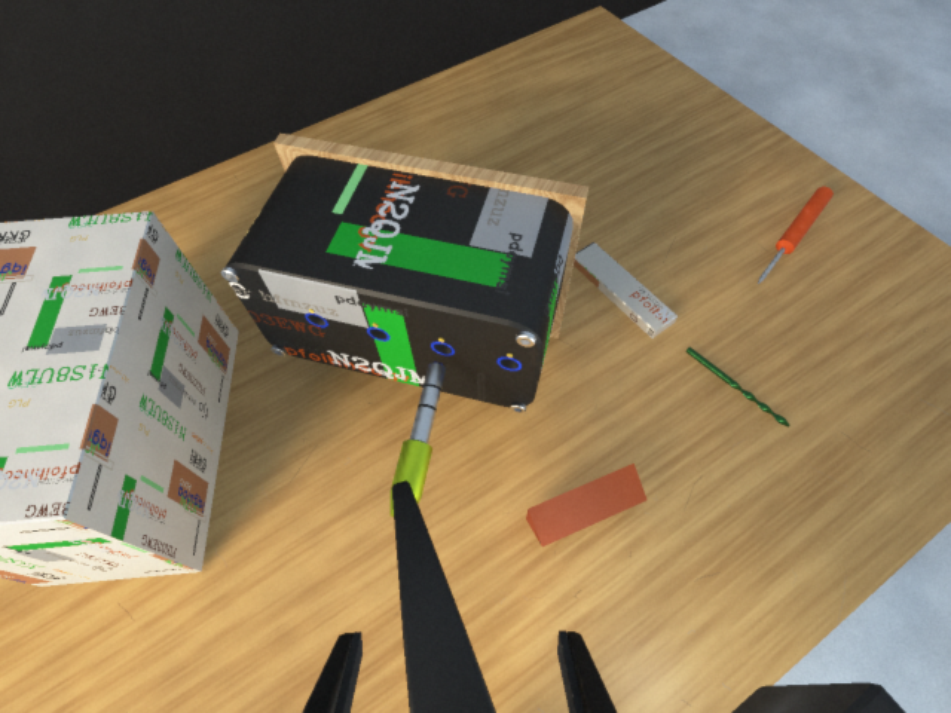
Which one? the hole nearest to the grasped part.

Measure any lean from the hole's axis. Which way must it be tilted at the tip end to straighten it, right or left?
right
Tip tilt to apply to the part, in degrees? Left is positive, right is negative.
-4.9°
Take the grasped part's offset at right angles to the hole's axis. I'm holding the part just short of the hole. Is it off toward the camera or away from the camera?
It's off away from the camera.
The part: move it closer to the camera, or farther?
Closer
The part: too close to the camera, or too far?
Too far
